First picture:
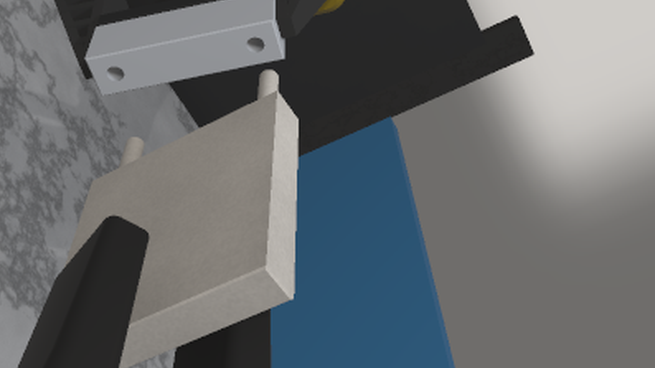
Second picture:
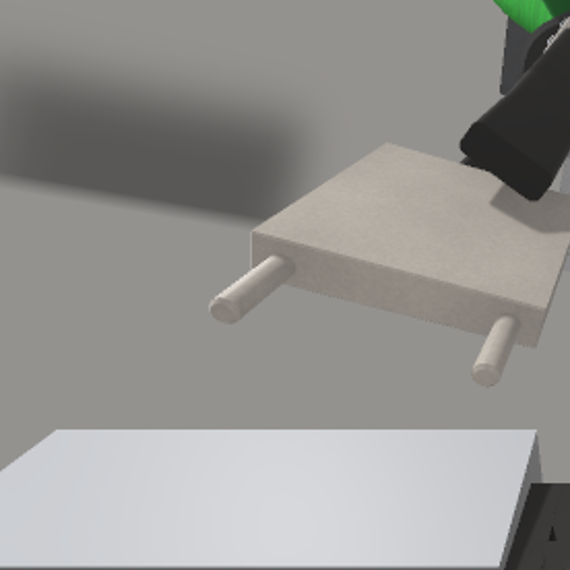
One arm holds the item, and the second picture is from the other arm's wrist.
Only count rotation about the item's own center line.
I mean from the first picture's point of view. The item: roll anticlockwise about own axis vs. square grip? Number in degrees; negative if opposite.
-23

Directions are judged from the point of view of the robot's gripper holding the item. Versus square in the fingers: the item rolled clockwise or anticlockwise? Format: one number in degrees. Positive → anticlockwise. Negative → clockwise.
-23
